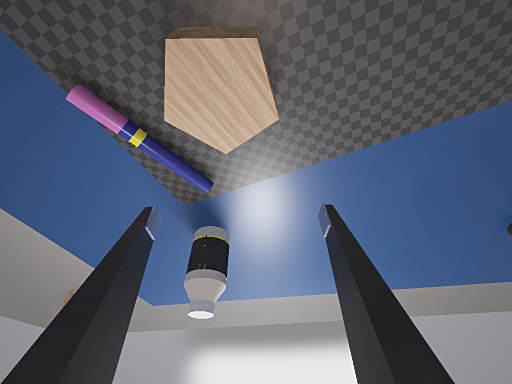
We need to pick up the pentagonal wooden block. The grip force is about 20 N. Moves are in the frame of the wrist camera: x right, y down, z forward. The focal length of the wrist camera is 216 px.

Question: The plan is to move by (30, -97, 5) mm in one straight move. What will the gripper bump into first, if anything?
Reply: The pentagonal wooden block

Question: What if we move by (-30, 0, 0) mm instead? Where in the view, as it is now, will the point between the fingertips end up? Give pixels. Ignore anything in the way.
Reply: (195, 210)

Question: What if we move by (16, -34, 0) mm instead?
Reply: (263, 160)

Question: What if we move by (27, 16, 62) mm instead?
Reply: (272, 221)

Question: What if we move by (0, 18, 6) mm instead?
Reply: (240, 236)
